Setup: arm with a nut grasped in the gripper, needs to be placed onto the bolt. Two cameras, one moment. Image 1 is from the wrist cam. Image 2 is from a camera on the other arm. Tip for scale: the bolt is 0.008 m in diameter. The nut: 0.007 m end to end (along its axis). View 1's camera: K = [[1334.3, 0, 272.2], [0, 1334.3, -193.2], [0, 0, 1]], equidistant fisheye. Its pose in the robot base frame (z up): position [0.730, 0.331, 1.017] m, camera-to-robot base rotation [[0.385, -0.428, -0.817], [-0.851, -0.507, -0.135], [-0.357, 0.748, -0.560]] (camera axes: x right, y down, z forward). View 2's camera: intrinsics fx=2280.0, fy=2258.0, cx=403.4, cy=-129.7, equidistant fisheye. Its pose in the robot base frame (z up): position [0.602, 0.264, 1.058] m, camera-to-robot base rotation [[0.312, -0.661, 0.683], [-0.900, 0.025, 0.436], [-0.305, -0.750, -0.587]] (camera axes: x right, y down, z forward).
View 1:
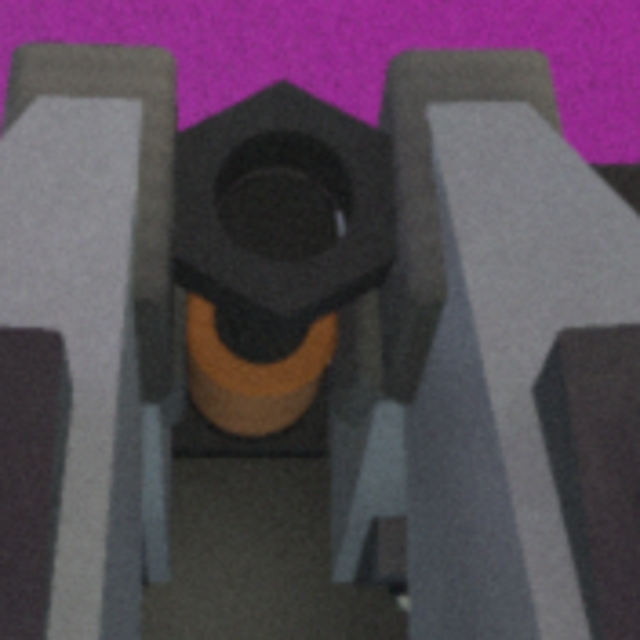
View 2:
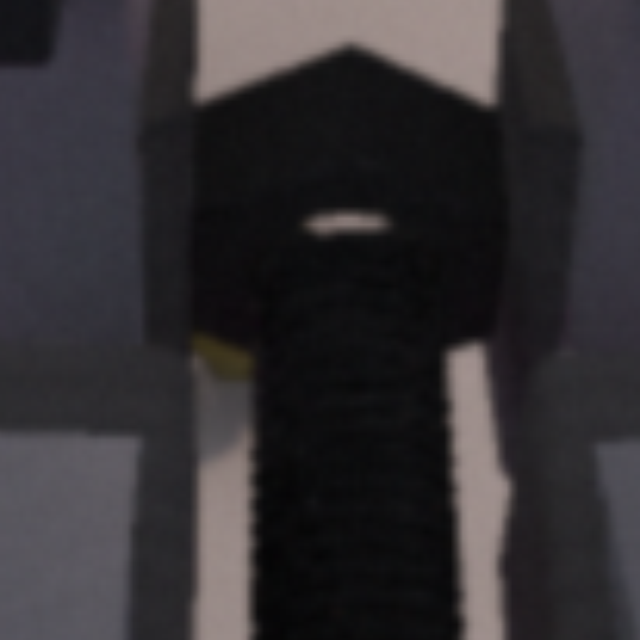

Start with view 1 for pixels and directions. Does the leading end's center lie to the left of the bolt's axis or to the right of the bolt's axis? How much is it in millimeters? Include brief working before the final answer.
Leading end at [278, 229], bolt at [278, 229]
Gap along the axis ≈ 0.2 mm
Pushed straight on, it lands at [278, 229]
Its miss has a component of 0.2 px to the left
Scale that way ≈ 16.07 px/mm
Offset = 0.2 / 16.07 = 0.0 mm
Answer: 0.0 mm
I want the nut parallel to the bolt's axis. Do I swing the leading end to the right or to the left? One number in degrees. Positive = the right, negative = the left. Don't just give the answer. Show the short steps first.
Leading end at [278, 229]
10 mm back along its center line: [287, 176]
If it were straight, that would be at [287, 176]
The difference has a component of 0.2 px to the right
At about 18.07 px/mm, that's 0.2 / 18.07 = 0.0 mm
Its rear end leans asin(0.0 / 10) = 0° that way
Answer: 0
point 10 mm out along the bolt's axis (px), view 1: [287, 176]
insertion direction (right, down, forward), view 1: [-0.05, 0.58, 0.82]
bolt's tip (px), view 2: [347, 287]
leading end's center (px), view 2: [347, 284]
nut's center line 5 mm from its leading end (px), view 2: [345, 197]
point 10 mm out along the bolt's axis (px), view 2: [343, 120]
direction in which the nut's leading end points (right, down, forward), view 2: [0.04, 0.61, -0.79]
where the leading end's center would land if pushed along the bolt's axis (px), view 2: [347, 286]
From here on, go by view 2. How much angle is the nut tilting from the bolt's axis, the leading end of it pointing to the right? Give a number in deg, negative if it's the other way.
0
